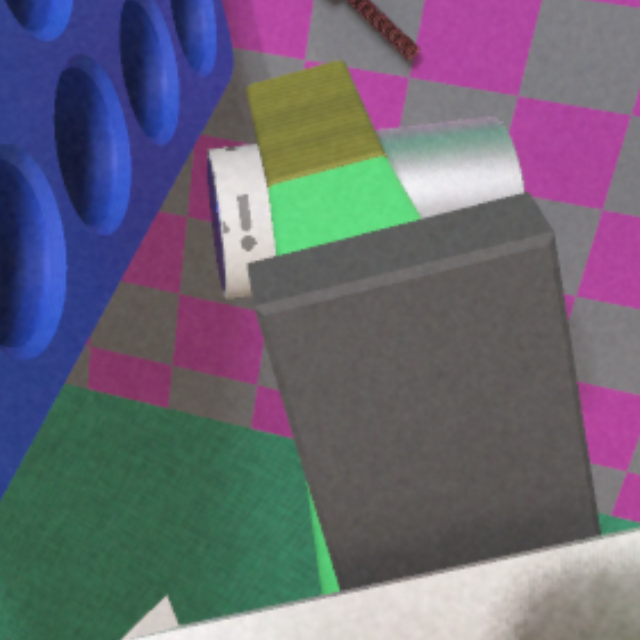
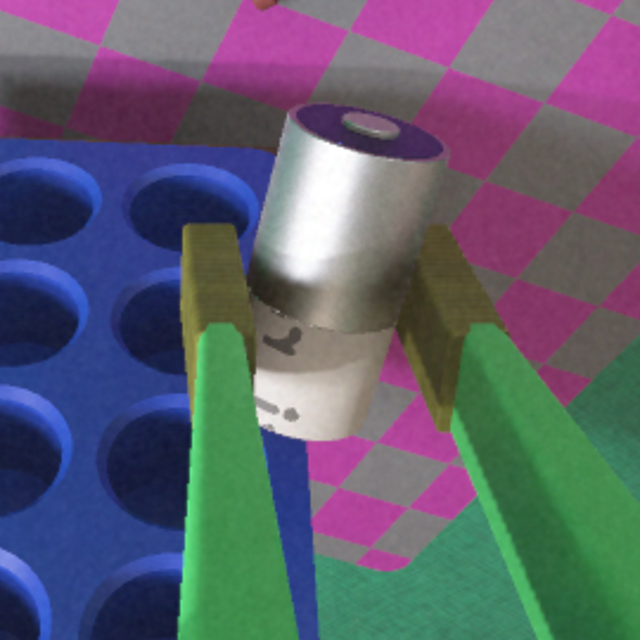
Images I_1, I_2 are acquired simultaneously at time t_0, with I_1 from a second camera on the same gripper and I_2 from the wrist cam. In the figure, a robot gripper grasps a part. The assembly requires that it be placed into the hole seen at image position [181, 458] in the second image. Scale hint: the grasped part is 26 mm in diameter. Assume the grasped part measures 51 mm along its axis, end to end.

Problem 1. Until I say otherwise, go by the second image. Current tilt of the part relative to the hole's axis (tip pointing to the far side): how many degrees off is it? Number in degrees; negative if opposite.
-20
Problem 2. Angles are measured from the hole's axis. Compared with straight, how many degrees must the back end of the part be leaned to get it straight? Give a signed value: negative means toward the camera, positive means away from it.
-20°
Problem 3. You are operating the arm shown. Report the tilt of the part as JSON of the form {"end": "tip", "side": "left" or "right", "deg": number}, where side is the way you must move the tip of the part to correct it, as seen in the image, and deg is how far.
{"end": "tip", "side": "right", "deg": 8}
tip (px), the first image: (215, 224)
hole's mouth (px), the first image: (95, 144)
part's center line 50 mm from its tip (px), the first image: (501, 190)
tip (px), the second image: (291, 399)
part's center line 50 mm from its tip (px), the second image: (369, 129)
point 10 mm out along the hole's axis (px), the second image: (183, 424)
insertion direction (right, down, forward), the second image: [0.00, 0.73, 0.68]
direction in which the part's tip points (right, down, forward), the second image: [-0.19, 0.89, 0.41]
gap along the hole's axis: 16.9 mm
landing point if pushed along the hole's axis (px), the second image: (282, 459)
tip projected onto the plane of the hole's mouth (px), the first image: (126, 234)
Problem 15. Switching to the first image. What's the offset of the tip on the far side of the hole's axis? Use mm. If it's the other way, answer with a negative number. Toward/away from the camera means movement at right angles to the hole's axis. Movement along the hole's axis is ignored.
8.7
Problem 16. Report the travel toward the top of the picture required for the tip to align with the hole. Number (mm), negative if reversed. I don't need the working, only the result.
16.3
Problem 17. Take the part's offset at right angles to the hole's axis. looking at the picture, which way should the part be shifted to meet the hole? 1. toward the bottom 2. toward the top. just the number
2
